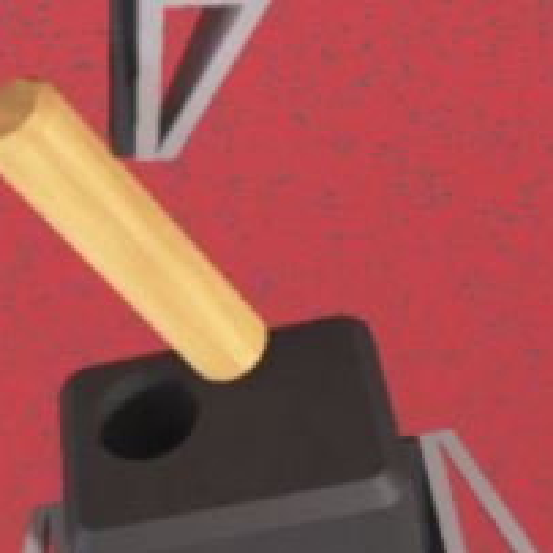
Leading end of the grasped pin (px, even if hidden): [232, 348]
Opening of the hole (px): [145, 414]
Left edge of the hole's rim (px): [94, 431]
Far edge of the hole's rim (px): [133, 374]
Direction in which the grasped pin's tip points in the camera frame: [0.52, 0.54, 0.66]
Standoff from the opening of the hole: 1.1 mm
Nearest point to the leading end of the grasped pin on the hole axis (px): [142, 408]
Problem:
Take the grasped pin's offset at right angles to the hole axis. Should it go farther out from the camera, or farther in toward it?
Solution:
Farther in toward the camera, 3.7 mm.
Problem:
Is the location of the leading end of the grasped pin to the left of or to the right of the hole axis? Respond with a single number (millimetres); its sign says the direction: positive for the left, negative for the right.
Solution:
-10.6
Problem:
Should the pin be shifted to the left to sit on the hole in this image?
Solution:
Yes
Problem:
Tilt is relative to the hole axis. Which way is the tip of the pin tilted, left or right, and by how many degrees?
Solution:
Right, 17 degrees
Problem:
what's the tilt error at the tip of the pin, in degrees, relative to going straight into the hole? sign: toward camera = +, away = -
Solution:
-3°
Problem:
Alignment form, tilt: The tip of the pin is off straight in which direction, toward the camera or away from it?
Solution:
The tip is off straight by 3° away from the camera.
